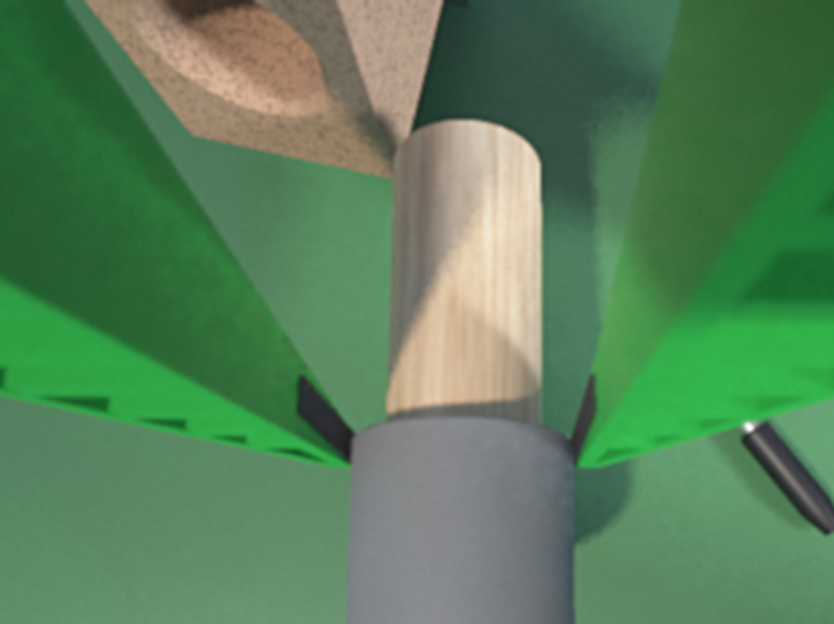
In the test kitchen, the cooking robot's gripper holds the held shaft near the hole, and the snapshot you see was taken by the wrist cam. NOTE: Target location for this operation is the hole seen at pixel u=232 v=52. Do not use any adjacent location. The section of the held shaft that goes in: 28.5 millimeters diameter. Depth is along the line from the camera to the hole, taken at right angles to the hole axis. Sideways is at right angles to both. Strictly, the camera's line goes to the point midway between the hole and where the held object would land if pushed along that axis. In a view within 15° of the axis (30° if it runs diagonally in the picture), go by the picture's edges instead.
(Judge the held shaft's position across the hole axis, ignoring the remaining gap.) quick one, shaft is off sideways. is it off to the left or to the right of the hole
to the right

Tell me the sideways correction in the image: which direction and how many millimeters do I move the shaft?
Left, 45.0 mm

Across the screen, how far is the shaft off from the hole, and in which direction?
45.0 mm to the right

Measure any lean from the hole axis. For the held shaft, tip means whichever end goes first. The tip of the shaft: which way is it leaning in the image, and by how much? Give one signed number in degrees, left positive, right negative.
10°

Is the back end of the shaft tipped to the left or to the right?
right

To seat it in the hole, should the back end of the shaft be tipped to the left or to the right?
left

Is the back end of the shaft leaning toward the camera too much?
Yes

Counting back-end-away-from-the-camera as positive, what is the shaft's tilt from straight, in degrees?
-10 degrees

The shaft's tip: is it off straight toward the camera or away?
Away, by 10°.
